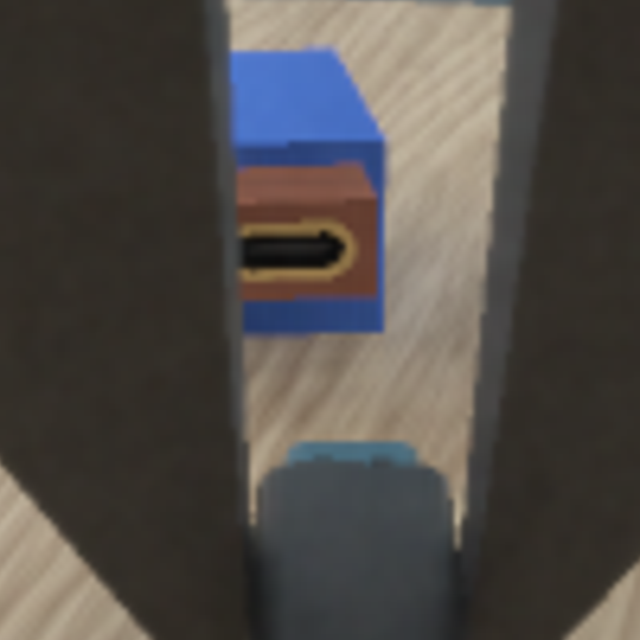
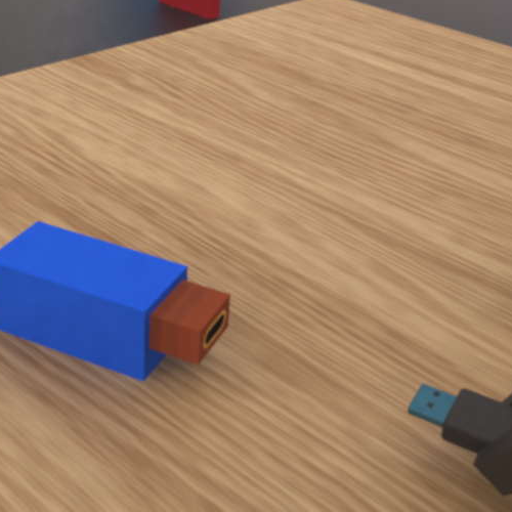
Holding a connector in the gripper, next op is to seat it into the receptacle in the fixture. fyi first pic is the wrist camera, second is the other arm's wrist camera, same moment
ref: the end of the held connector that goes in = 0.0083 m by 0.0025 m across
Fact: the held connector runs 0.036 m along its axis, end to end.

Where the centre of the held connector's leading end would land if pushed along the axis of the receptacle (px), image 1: x=289, y=261
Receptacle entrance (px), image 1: x=288, y=251
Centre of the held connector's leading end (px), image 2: x=415, y=397
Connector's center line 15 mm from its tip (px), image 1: x=356, y=561
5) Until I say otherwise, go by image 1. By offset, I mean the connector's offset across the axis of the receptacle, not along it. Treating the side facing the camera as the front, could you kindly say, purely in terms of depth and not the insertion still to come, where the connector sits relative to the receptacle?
Behind it
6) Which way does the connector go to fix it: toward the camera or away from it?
Toward the camera, 0.9 mm.
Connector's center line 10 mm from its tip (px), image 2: x=467, y=418
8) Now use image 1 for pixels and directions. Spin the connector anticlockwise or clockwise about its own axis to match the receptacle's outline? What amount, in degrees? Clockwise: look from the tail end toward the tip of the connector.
0°
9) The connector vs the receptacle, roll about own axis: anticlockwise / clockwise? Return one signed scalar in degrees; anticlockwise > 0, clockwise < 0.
0
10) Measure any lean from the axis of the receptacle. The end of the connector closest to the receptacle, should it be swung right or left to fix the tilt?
It should be swung left.
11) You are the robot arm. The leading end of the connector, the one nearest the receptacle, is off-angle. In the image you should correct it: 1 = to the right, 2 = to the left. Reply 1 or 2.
2
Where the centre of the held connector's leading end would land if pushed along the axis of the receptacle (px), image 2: x=214, y=332
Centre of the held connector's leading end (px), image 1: x=352, y=458
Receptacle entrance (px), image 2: x=214, y=328
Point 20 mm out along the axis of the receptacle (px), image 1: x=315, y=333
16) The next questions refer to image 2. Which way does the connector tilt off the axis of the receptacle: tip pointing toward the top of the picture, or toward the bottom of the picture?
Up
